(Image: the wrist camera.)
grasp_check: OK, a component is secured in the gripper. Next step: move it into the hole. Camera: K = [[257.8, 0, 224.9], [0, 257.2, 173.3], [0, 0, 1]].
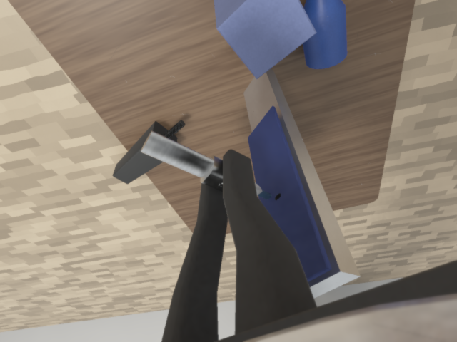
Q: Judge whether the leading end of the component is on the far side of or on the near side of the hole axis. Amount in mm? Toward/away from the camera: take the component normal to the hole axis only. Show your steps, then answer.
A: Tip at x=269, y=196, hole at x=277, y=196
Gap along the axis ≈ 0.3 mm
Pushed straight in, it lands at x=269, y=197
Its miss has a component of 7.7 px to the far side
Scale that way ≈ 1.23 px/mm
Offset = 7.7 / 1.23 = 6.3 mm
Answer: Far side, 6.3 mm
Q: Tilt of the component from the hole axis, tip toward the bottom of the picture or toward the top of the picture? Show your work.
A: Tip at x=269, y=196
50 mm back along its center line: x=174, y=154
If it were straight, that would be at x=170, y=162
The difference has a component of 9.2 px toward the top of the picture
At about 2.46 px/mm, that's 9.2 / 2.46 = 3.7 mm
Its back end leans asin(3.7 / 50) = 4° that way, so its tip points toward the bottom of the picture
Answer: Down
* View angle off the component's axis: 55°
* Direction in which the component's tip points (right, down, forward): [0.83, 0.38, 0.40]
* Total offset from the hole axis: 6.4 mm
